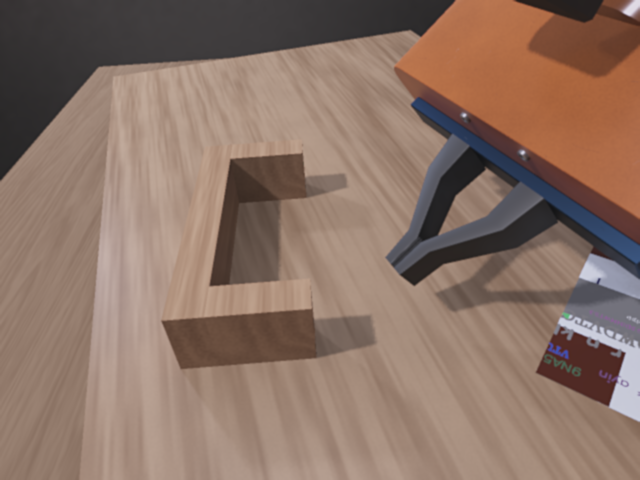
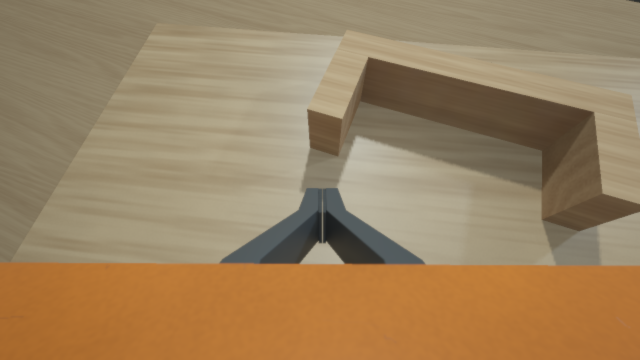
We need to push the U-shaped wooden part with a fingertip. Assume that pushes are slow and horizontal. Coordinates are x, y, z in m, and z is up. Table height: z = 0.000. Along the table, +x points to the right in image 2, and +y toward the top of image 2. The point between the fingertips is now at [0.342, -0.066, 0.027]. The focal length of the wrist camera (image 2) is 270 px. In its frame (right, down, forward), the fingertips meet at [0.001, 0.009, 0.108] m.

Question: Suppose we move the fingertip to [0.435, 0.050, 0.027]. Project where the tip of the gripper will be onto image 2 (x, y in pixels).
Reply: [479, 19]

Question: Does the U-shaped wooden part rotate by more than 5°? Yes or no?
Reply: Yes
